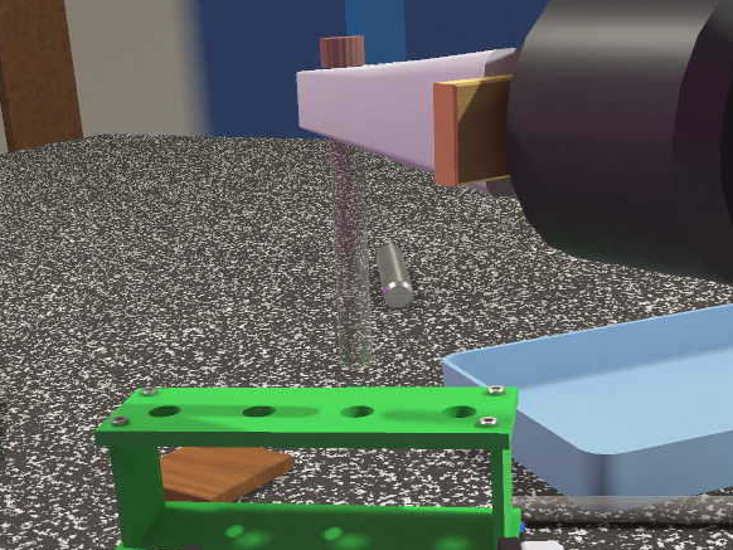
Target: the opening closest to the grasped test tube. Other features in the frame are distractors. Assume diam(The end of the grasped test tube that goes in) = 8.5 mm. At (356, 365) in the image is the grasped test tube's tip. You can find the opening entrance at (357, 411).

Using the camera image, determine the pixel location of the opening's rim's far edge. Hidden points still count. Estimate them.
(356, 405)
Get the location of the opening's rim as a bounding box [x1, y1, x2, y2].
[340, 405, 374, 417]
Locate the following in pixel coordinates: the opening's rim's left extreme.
(340, 412)
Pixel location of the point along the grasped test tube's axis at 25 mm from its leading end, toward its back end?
(352, 271)
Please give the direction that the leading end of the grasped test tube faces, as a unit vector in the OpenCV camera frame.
[0.06, 0.94, 0.33]
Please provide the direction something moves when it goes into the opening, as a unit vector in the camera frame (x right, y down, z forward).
[0.08, 0.93, 0.35]
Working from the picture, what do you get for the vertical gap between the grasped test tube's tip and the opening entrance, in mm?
13
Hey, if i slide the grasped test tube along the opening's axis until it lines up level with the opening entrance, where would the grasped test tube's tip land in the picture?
(359, 412)
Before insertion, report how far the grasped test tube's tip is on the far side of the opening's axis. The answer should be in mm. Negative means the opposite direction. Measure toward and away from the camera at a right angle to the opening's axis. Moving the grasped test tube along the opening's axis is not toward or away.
-1
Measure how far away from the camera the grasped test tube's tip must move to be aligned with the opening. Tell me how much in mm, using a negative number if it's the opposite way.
1
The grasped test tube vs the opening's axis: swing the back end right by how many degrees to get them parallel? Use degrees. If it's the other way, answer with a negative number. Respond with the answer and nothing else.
-1
